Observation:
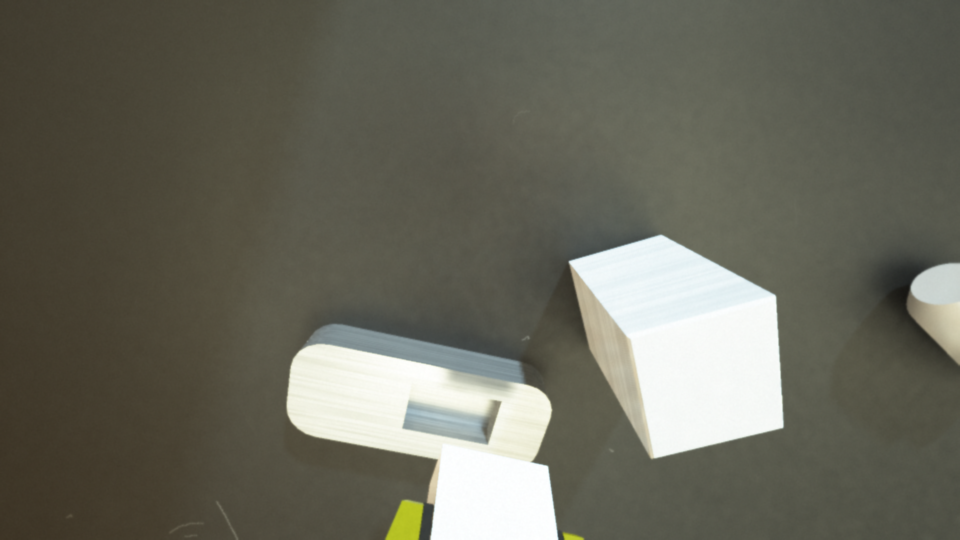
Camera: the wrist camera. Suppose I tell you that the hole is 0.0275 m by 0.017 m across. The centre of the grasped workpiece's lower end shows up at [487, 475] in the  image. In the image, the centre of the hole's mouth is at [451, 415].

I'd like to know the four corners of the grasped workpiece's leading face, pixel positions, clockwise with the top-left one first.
[443, 443], [547, 466], [527, 503], [429, 483]
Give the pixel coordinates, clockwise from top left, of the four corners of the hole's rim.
[412, 383], [502, 401], [488, 445], [401, 429]
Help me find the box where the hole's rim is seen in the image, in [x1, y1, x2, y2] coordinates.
[401, 383, 502, 445]
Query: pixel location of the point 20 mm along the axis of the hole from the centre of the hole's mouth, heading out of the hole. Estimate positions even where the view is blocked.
[447, 467]
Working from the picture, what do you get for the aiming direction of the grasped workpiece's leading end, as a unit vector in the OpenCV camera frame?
[0.04, -0.46, 0.89]
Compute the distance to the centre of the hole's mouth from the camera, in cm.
12.8 cm
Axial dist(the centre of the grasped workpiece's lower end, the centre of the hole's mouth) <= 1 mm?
No
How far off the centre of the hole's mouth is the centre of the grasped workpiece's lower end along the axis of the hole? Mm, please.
23 mm
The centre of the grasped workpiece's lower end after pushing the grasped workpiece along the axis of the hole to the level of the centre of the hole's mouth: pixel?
[484, 413]
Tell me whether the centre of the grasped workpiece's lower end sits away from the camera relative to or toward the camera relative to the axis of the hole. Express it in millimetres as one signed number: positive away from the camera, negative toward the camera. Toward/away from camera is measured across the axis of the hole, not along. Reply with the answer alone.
-1
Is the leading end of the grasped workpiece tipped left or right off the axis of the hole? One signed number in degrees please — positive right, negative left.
2.6
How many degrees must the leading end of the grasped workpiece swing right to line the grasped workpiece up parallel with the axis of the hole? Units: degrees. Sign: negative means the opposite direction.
-2.6
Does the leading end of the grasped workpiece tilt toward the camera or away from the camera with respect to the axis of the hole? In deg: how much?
8.3 degrees toward
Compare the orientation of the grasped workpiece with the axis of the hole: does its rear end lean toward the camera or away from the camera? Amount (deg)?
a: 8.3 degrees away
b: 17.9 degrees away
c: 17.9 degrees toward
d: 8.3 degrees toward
a
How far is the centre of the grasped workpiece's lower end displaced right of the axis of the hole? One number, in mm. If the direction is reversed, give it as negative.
10
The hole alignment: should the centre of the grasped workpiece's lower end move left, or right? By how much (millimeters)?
10 mm left
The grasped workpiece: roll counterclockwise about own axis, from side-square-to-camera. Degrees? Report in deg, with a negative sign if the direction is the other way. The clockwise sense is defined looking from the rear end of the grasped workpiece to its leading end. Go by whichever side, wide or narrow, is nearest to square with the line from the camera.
-15.4
